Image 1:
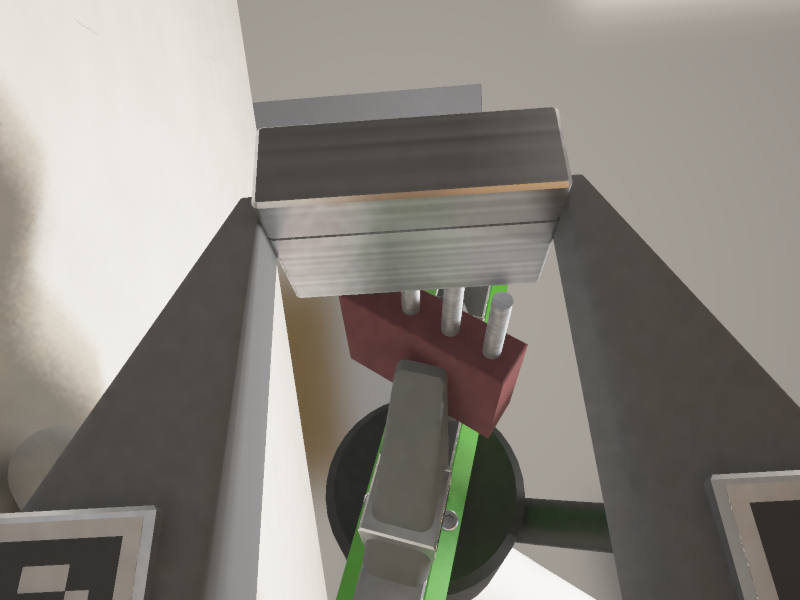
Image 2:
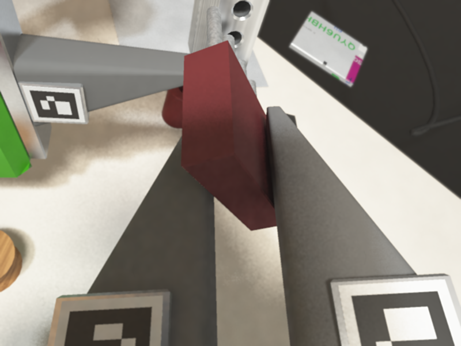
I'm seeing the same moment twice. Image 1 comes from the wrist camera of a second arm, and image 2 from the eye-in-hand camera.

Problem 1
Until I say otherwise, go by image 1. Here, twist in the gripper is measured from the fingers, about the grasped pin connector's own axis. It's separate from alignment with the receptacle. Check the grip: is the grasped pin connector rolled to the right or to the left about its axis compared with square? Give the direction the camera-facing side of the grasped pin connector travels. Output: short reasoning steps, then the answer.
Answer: Across its leading end, its midline runs from (360, 229) to (511, 304)
Square in the fingers, that would run from (348, 248) to (520, 282)
So it's rolled about 19° to the left
Final answer: Left
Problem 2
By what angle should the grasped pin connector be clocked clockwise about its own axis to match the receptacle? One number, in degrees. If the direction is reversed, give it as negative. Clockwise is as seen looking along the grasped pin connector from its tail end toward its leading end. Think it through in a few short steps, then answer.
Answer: Across its leading end, its midline runs from (360, 229) to (511, 304)
Matched to the receptacle, that would run from (344, 269) to (520, 261)
So it's rolled about 35° anticlockwise
Final answer: 35
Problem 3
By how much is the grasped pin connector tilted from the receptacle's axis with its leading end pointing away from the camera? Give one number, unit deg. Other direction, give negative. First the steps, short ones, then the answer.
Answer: Leading end at (432, 265)
30 mm back along its center line: (429, 357)
If it were straight, that would be at (432, 336)
The difference has a component of 21.5 px nearer to the camera
At about 4.84 px/mm, that's 21.5 / 4.84 = 4.4 mm
Its tail end leans asin(4.4 / 30) = 8° that way, so its leading end points further from the camera
Final answer: 8
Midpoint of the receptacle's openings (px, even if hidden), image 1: (414, 256)
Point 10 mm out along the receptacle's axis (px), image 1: (416, 285)
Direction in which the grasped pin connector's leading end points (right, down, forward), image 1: [-0.02, -0.54, -0.84]
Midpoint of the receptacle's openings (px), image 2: (230, 52)
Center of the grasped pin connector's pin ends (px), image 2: (234, 52)
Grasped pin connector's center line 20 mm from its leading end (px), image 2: (238, 116)
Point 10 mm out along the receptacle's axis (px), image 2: (238, 81)
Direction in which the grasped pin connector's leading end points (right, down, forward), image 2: [-0.04, -0.87, 0.48]
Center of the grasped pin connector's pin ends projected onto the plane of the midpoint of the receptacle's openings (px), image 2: (231, 44)
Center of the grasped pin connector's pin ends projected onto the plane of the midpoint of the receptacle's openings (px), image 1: (432, 256)
